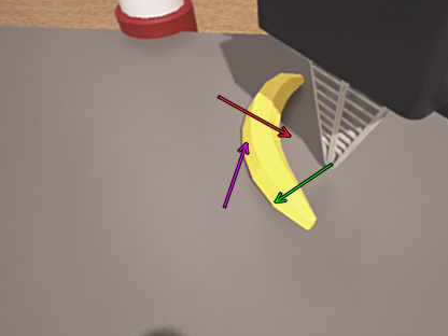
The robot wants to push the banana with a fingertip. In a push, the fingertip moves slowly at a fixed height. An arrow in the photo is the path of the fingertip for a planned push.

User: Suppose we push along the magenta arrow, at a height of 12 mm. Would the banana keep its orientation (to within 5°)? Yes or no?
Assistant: Yes
